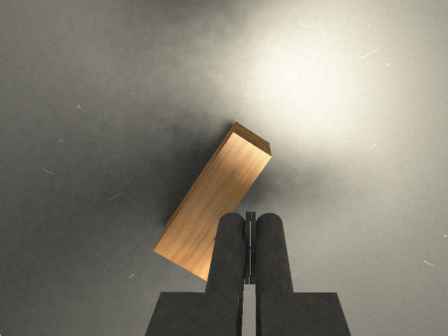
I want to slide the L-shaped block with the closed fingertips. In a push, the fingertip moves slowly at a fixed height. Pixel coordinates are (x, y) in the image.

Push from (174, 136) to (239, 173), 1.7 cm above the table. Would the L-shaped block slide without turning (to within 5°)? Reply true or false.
false
